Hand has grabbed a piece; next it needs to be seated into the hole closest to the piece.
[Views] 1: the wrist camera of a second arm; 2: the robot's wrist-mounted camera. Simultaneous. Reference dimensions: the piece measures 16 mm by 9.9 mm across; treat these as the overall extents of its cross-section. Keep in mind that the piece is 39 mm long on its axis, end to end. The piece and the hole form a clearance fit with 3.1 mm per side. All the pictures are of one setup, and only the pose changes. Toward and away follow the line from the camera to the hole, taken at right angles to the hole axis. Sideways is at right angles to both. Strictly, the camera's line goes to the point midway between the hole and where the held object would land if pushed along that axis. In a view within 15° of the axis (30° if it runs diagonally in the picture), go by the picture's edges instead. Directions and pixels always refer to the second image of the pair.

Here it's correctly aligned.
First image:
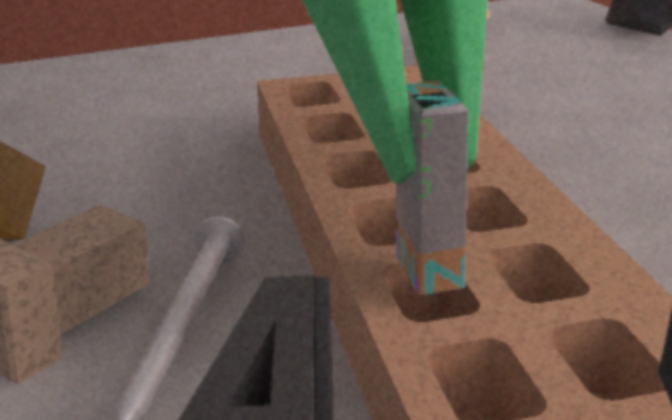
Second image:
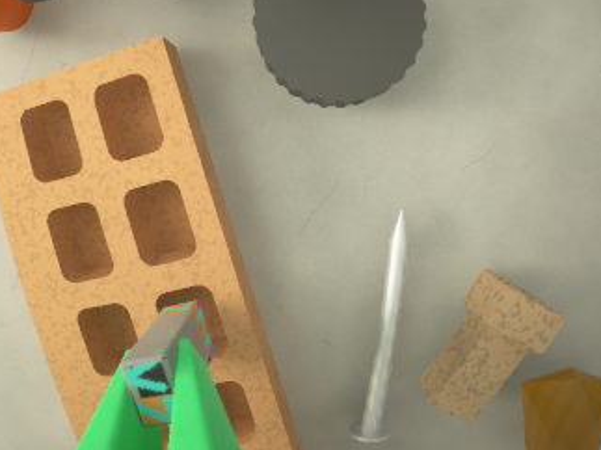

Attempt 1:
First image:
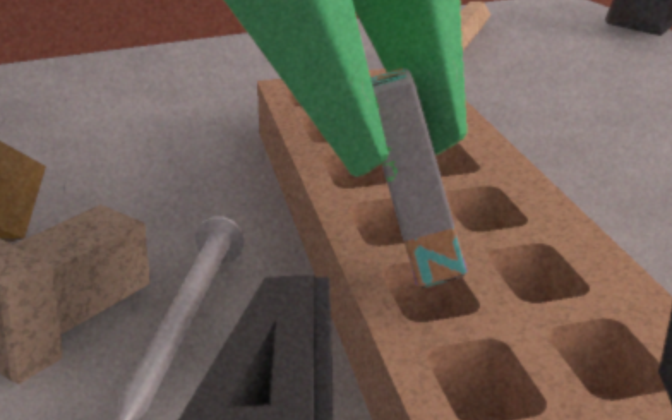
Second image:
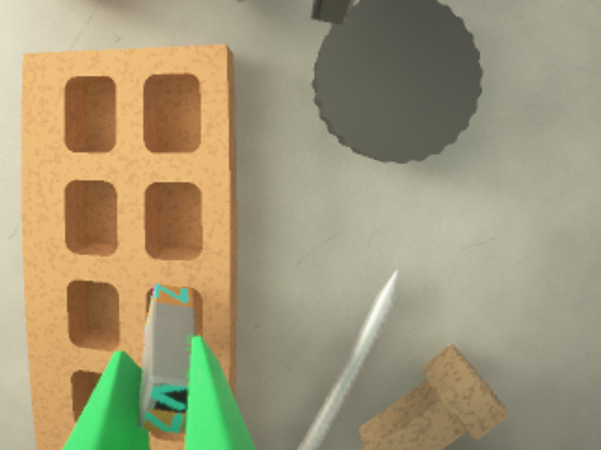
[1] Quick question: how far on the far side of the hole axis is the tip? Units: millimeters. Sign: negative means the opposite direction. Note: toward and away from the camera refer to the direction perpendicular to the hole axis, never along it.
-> -6
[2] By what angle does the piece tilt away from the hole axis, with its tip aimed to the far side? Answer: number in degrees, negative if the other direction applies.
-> -6
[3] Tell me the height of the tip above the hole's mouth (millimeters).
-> 9 mm

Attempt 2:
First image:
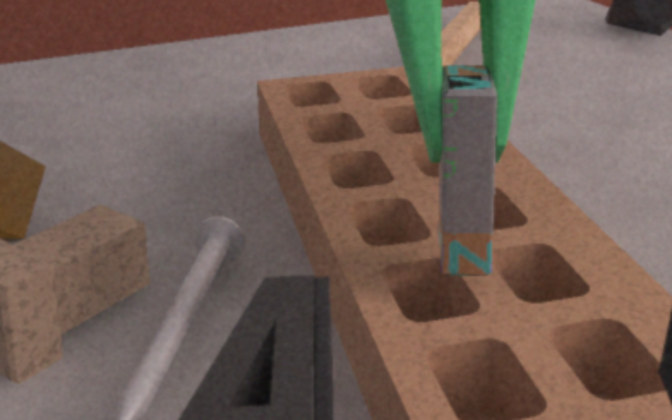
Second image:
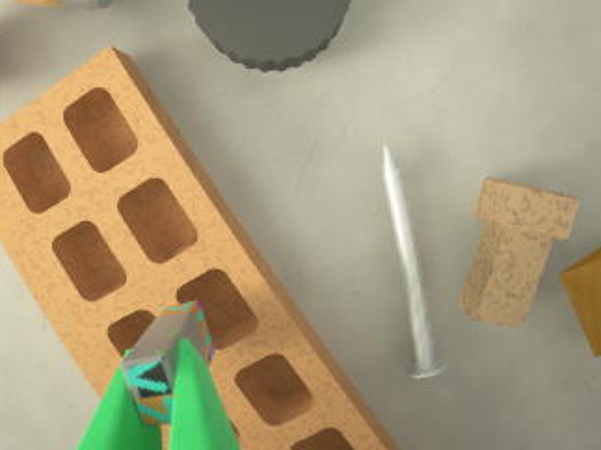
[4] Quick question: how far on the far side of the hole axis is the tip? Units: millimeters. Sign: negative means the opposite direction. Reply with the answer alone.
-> 6
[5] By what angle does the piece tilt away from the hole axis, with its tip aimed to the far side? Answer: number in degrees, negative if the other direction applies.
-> 0
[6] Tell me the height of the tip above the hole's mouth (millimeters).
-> 6 mm
